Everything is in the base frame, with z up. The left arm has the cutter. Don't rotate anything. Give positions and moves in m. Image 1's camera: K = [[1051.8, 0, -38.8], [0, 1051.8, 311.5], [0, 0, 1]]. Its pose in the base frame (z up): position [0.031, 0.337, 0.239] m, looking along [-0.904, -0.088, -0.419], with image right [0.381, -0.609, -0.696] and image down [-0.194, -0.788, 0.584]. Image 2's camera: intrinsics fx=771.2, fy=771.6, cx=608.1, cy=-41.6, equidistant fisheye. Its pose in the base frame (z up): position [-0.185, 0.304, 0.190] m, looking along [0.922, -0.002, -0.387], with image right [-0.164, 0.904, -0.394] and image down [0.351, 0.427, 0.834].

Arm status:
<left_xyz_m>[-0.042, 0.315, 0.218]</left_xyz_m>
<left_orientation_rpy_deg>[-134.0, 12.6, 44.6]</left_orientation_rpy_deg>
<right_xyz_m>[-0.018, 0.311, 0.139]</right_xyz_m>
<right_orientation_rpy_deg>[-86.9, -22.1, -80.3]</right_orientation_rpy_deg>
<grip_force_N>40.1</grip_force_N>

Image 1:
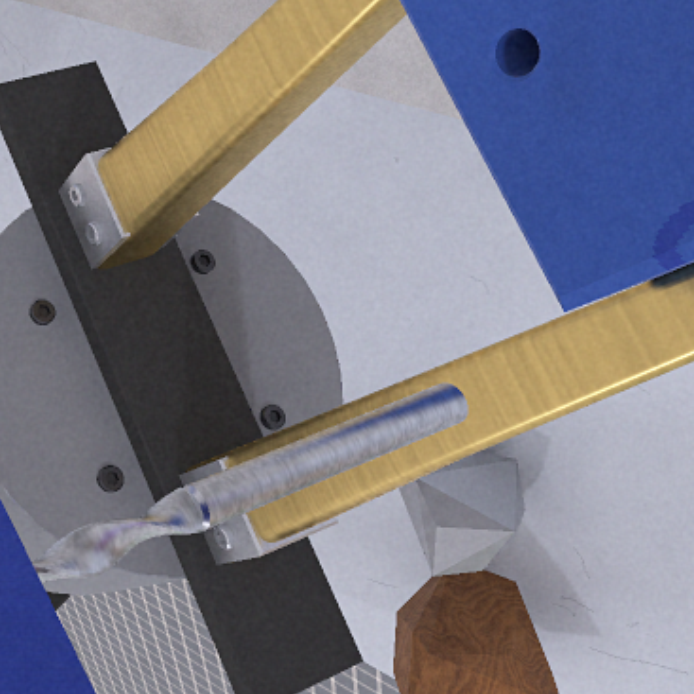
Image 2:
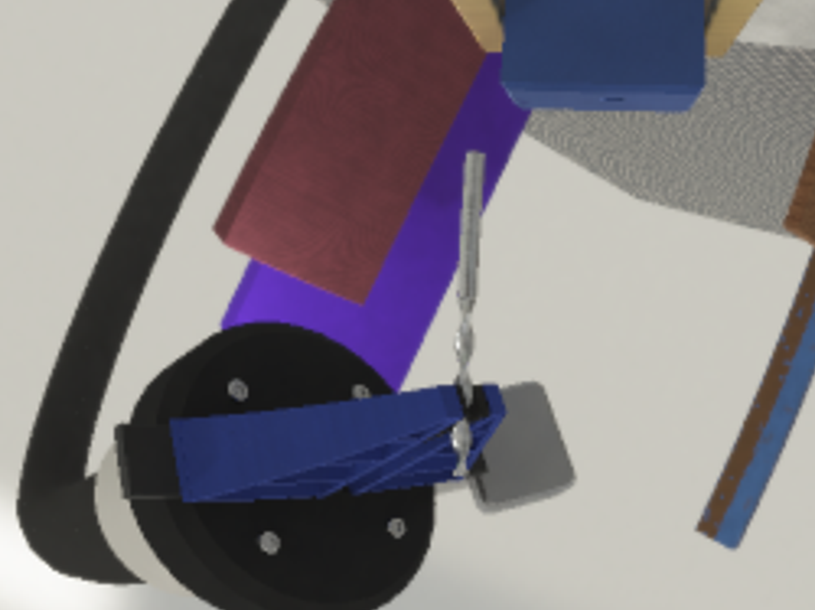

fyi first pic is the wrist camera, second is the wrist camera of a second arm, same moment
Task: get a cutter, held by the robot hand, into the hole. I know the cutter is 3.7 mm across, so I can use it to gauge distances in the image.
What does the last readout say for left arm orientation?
[-134.0, 12.6, 44.6]
